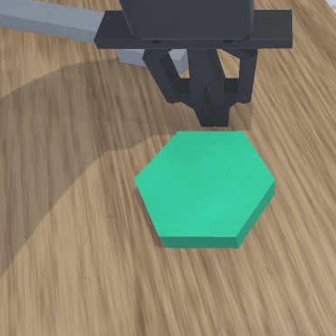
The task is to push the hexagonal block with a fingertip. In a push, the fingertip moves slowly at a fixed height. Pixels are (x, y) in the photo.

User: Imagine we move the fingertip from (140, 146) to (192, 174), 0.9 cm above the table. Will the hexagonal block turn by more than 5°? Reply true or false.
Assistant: false
